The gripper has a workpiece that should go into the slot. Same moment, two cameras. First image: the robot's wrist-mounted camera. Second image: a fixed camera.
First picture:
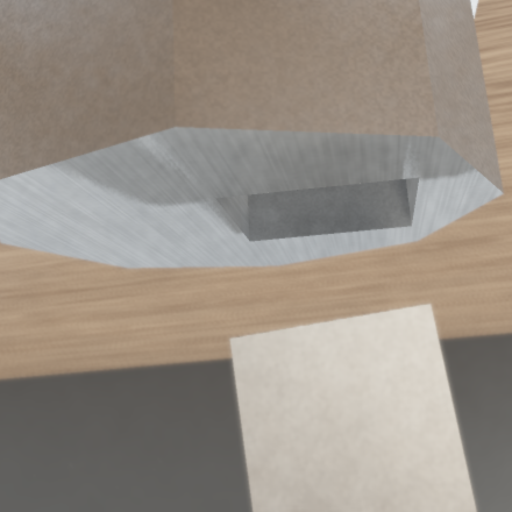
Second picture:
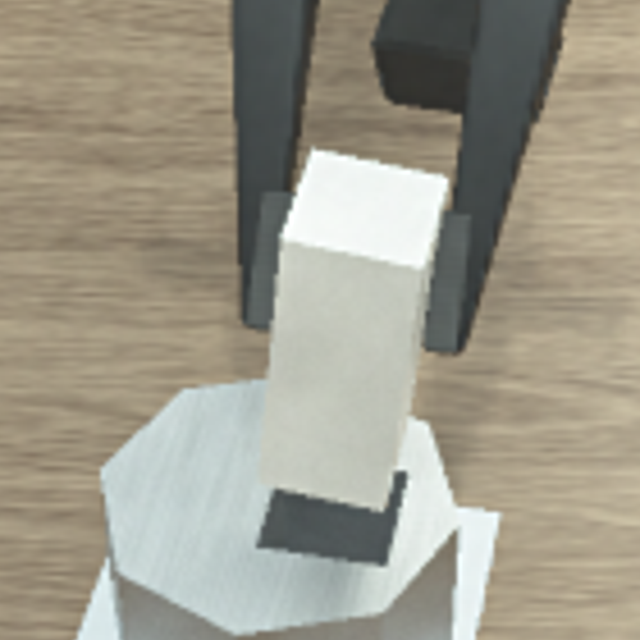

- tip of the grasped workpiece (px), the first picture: [334, 329]
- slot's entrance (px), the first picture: [323, 213]
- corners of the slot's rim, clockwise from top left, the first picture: [215, 198], [419, 177], [411, 226], [250, 241]
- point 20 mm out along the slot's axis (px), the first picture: [337, 368]
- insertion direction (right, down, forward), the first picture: [-0.07, -0.94, 0.32]
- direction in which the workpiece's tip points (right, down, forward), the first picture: [-0.16, -0.94, 0.32]
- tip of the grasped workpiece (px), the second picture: [334, 452]
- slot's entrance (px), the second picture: [334, 509]
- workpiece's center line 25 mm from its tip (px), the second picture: [347, 353]
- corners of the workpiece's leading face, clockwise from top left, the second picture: [286, 394], [408, 421], [384, 512], [257, 484]
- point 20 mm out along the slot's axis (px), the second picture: [334, 432]
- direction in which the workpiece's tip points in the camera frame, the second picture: [-0.11, 0.69, 0.72]
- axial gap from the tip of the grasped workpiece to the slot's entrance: 15.2 mm
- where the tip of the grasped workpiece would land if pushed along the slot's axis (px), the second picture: [333, 510]
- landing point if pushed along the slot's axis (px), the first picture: [324, 214]
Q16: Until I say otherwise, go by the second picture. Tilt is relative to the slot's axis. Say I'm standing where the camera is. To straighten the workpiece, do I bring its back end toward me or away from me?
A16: Away
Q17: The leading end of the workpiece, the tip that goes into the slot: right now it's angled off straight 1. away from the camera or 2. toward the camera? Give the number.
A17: 1
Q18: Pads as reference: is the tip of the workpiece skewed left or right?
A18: left
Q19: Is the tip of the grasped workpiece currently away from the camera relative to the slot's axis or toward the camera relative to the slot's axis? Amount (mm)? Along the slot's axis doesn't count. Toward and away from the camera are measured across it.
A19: 0.3 mm toward
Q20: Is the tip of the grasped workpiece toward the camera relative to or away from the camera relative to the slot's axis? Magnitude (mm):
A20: 0.3 mm toward
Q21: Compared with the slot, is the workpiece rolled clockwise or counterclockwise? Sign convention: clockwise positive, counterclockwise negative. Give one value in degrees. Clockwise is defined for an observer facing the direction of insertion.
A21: 1
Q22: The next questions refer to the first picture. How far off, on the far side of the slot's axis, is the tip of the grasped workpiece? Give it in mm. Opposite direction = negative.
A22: 0.3
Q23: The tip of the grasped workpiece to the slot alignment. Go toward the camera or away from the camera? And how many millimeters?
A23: 0.3 mm toward
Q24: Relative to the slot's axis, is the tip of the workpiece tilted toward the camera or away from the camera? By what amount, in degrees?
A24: 1° toward
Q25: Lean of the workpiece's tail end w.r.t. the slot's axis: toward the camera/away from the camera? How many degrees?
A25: 1° away
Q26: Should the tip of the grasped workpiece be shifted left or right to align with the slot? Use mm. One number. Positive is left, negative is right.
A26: 0.0
